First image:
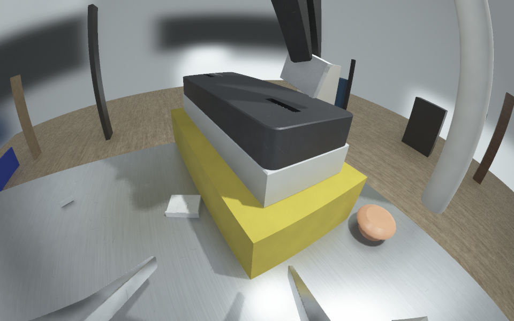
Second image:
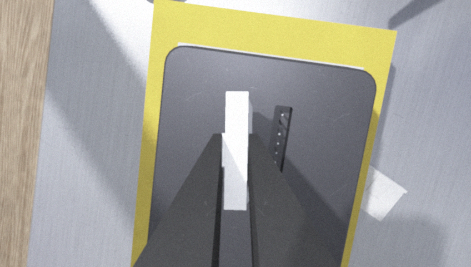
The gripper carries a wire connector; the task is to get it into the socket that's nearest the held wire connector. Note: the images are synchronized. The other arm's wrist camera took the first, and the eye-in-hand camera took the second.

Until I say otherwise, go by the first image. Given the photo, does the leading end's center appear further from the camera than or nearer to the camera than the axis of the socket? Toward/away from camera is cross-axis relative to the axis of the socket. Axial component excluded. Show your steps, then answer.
The first image: leading end at x=297, y=87, socket at x=281, y=104
The second image: leading end at x=243, y=151, socket at x=277, y=149
Let g be the gap along the axis, d the offset away from the first image's camera, and s the offset to the right in the first image
s ≈ 10.7 mm
In the first image it looks 15.7 mm out along the axis: 0.96 g + 0.27 d - 0.01 s = 15.7
In the second image it looks -13.3 mm across the axis (right is positive): -0.89 d - 0.46 s = -13.3
Solving: g = 13.8 mm, d = 9.4 mm
=> further
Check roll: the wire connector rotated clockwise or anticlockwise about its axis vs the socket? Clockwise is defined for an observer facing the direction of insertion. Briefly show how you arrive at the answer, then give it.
Across its leading end, its midline runs from x=282, y=77 to x=314, y=98
Matched to the socket, that would run from x=284, y=77 to x=312, y=98
So it's rolled about 8° anticlockwise
=> anticlockwise
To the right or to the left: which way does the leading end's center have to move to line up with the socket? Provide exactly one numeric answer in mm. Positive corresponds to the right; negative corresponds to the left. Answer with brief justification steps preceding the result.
Leading end at x=297, y=87, socket at x=281, y=104
Gap along the axis ≈ 13.8 mm
Pushed straight in, it lands at x=295, y=103
Its miss has a component of 13.4 px to the right
Scale that way ≈ 1.25 px/mm
Offset = 13.4 / 1.25 = 10.7 mm
=> -10.7
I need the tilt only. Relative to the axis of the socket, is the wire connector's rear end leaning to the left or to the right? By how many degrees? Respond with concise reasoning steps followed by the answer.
Leading end at x=297, y=87
20 mm back along its center line: x=306, y=64
If it were straight, that would be at x=300, y=62
The difference has a component of 6.0 px to the right
At about 1.3 px/mm, that's 6.0 / 1.3 = 4.6 mm
Its rear end leans asin(4.6 / 20) = 13° that way, so its leading end points to the left
=> 13 deg right
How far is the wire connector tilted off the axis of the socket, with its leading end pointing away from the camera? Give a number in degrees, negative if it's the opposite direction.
8
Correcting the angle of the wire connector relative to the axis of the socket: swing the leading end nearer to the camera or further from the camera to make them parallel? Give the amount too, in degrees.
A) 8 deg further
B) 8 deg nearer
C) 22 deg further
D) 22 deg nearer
B
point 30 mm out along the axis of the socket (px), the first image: x=285, y=66
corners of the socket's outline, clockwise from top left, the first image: x=264, y=98, x=271, y=98, x=301, y=111, x=294, y=112
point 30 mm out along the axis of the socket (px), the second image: x=281, y=169
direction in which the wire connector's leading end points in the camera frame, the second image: [0.10, 0.06, 0.99]
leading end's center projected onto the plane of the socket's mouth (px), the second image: x=244, y=143
